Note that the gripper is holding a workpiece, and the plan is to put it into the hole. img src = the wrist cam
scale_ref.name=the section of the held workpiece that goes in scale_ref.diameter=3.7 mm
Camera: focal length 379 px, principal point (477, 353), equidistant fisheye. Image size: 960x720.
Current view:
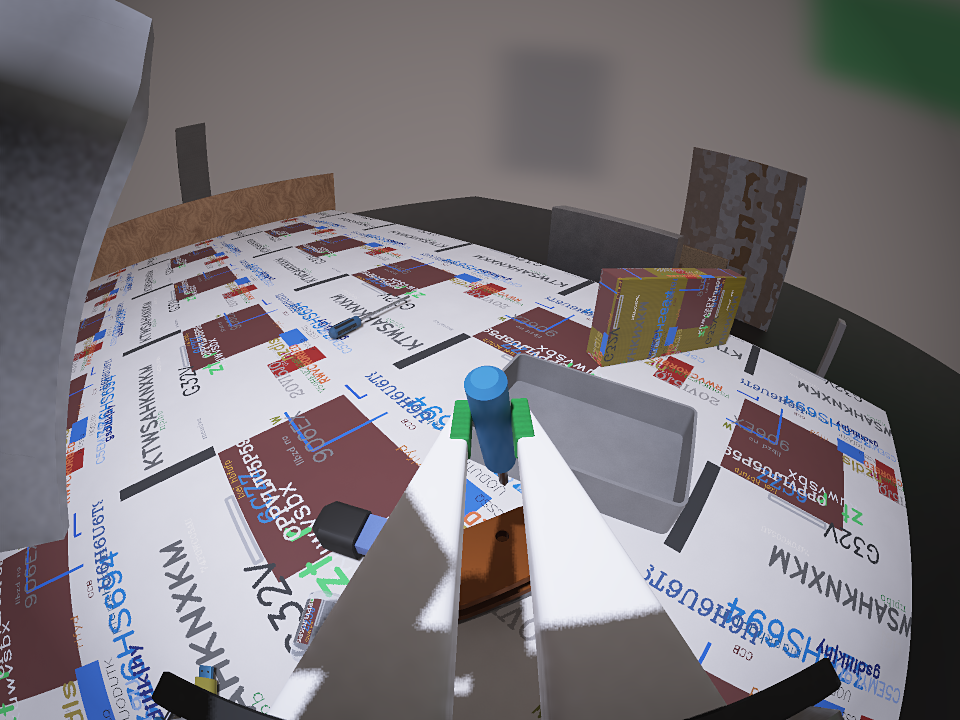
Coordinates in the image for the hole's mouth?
(502, 535)
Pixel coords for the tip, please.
(504, 485)
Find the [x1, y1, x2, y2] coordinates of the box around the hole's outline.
[495, 530, 508, 541]
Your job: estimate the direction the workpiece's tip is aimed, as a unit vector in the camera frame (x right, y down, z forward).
[0.13, 0.66, 0.74]
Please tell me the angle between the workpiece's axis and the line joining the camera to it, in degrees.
22 degrees
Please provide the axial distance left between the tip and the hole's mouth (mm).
40 mm
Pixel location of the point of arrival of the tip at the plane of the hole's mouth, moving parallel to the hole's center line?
(504, 533)
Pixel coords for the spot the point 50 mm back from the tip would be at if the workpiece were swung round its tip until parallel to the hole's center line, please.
(504, 389)
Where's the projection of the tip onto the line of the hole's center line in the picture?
(501, 487)
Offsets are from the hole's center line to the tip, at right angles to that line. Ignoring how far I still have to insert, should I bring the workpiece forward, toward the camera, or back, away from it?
I should bring it forward.
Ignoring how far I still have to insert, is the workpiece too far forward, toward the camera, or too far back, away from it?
It's too far back.
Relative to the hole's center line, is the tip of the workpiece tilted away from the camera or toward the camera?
Away
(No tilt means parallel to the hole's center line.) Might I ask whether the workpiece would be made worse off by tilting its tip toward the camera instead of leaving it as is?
No
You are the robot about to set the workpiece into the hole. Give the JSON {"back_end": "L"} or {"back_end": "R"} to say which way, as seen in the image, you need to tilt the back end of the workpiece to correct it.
{"back_end": "R"}
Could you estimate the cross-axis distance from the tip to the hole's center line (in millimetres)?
2 mm
